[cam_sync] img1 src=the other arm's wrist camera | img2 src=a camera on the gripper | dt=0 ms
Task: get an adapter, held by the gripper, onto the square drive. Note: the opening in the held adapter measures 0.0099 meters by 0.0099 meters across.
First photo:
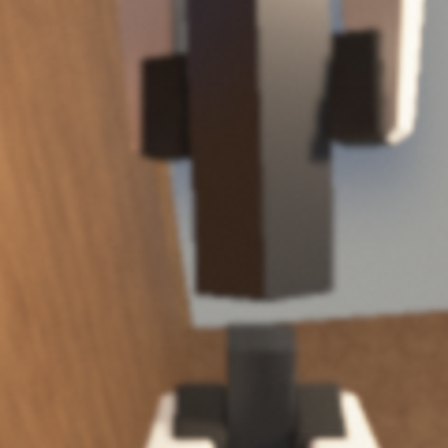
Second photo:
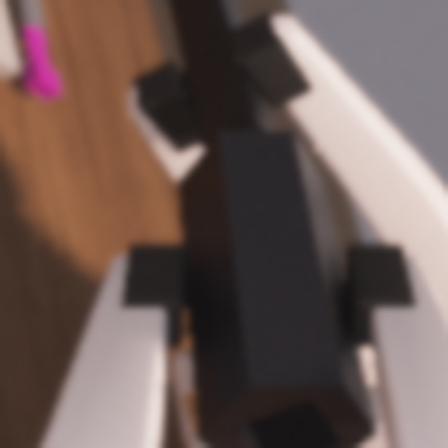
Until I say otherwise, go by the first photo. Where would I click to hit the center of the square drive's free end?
(260, 336)
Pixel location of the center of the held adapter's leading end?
(264, 286)
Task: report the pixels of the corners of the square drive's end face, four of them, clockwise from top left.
(226, 322), (292, 322), (297, 350), (226, 350)
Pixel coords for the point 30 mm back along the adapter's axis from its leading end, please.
(258, 65)
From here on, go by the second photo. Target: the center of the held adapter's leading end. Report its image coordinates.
(250, 180)
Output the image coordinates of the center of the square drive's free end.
(242, 153)
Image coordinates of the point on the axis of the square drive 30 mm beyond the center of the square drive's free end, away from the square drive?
(285, 313)
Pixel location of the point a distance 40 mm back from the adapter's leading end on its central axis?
(282, 393)
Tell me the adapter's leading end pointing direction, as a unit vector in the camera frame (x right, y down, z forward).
[-0.08, -0.62, 0.78]
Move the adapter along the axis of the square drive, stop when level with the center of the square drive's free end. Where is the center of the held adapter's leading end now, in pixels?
(241, 147)
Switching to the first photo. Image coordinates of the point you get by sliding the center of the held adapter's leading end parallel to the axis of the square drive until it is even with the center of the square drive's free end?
(263, 332)
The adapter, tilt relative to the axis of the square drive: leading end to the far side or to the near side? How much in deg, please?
Near side, 9°
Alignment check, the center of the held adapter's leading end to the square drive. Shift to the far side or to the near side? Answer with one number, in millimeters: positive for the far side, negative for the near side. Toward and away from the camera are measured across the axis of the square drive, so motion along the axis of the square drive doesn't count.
-1.3
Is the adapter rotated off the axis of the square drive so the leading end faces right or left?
Right
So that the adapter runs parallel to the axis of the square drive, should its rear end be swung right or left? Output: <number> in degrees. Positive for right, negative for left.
+2
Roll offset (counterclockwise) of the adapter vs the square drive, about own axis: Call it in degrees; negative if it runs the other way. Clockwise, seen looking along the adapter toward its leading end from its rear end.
-1
